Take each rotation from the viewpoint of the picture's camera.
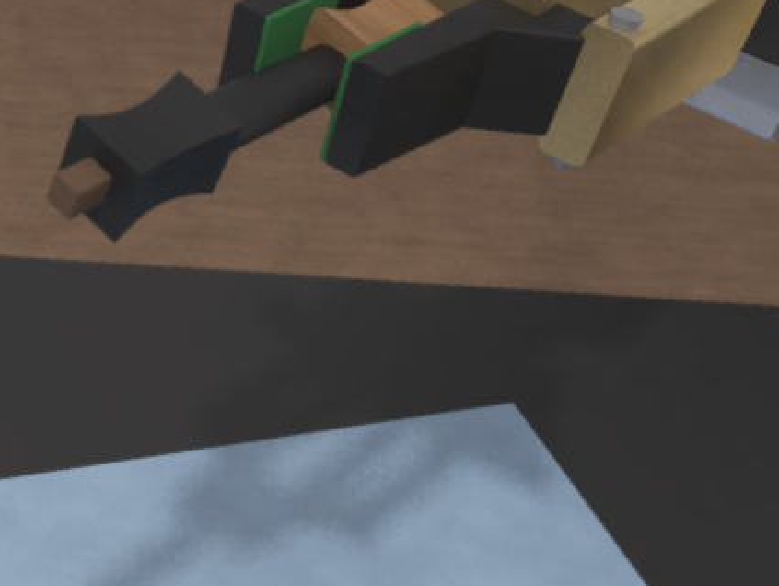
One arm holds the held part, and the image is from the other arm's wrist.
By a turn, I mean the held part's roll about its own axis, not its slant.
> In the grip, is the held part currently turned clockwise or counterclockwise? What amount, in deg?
Clockwise, 13°
